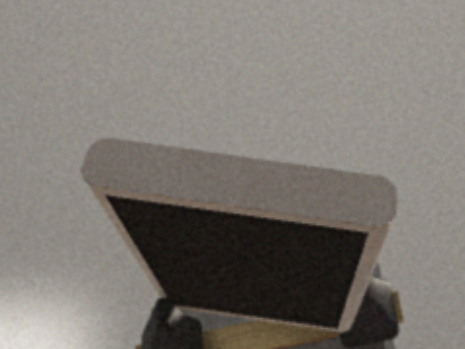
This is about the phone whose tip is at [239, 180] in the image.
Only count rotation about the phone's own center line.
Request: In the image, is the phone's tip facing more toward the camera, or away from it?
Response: toward
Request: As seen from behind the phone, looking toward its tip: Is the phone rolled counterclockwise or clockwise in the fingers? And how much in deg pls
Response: 17° counterclockwise
